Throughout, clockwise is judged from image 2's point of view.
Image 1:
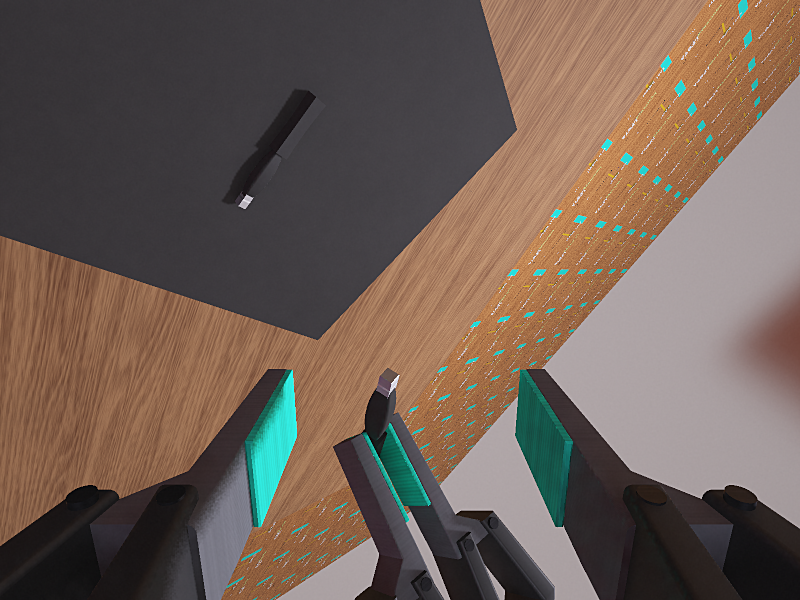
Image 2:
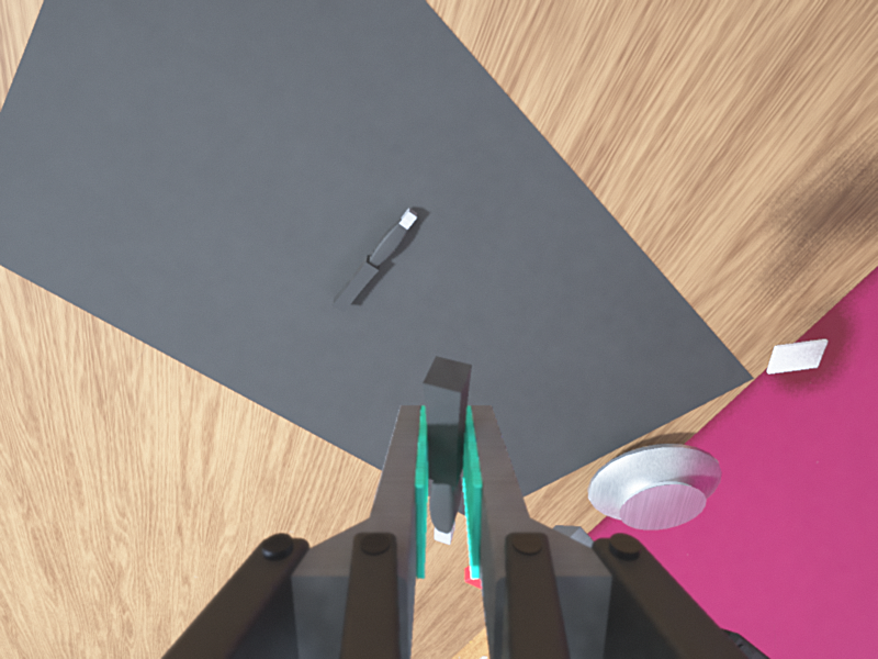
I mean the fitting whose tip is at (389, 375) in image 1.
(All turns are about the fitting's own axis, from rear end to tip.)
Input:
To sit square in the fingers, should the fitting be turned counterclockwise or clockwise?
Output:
Counterclockwise
